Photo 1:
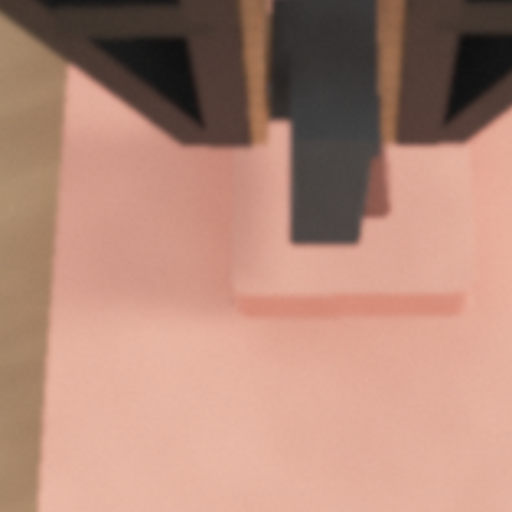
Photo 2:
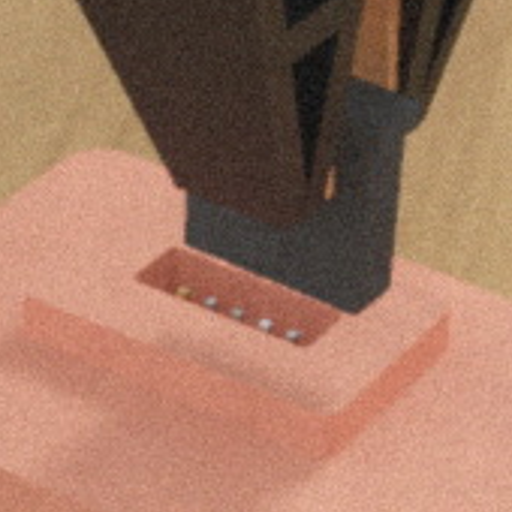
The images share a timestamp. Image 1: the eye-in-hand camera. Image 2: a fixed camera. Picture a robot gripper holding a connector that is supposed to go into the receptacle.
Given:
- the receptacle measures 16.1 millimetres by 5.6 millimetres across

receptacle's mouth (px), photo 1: (350, 125)
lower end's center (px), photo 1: (323, 149)
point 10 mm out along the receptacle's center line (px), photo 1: (352, 52)
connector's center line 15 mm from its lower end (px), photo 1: (333, 33)
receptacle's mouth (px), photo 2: (238, 296)
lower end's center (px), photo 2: (286, 268)
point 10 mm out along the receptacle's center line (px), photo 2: (239, 186)
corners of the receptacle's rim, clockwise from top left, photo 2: (129, 278), (172, 244), (347, 313), (306, 349)
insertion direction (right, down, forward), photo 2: [-0.08, 0.84, 0.54]
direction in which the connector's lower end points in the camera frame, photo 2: [-0.12, 0.85, 0.51]
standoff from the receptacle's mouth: 0.61 cm
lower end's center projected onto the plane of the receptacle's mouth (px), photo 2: (284, 334)
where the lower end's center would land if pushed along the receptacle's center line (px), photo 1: (324, 190)

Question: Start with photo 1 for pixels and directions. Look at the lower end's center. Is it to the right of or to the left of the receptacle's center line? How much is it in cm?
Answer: left, 0.20 cm

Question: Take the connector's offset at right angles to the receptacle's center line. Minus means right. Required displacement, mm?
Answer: -2.0 mm

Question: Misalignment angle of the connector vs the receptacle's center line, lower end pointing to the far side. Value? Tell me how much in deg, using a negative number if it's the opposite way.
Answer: 1

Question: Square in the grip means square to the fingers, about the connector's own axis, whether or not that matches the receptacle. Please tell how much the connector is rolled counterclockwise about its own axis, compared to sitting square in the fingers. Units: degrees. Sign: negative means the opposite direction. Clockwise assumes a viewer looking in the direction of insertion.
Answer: 0

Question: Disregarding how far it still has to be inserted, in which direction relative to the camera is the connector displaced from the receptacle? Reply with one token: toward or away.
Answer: toward

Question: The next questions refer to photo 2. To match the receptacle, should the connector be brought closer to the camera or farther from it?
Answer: Farther

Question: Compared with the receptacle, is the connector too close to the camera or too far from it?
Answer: Too close
